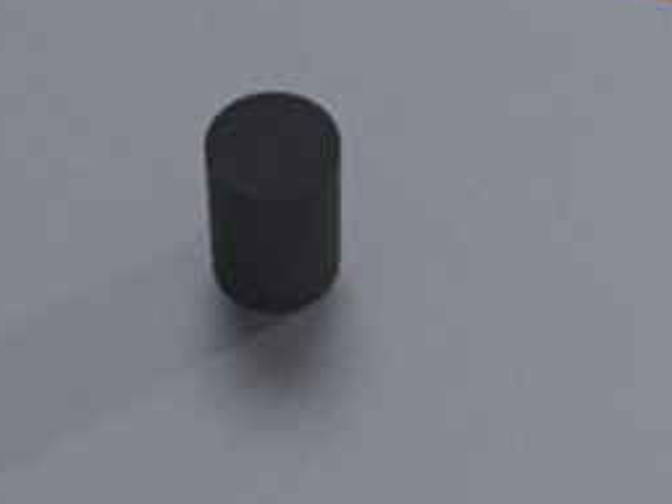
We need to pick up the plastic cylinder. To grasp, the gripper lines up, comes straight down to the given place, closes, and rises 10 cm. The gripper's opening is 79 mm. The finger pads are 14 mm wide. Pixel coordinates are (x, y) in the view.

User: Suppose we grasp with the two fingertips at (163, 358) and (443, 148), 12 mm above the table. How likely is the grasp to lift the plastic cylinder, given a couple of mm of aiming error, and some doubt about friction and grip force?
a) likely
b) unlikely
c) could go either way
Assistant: a
